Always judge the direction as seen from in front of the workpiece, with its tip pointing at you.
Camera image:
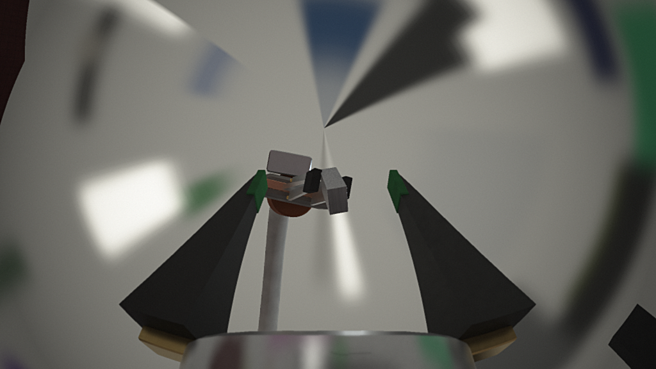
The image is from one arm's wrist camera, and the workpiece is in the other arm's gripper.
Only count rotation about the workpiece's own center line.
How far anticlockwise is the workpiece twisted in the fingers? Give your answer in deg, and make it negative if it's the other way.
+25.3
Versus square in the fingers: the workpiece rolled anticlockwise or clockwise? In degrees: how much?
25.3° anticlockwise
